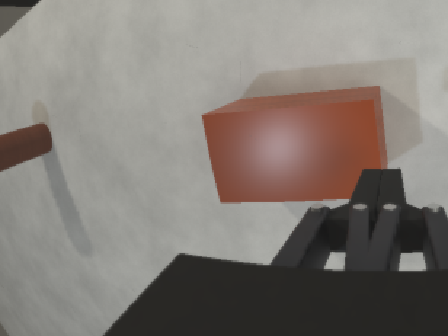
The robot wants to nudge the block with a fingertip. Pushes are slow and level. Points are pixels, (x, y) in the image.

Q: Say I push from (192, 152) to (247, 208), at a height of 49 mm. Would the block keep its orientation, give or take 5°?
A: No
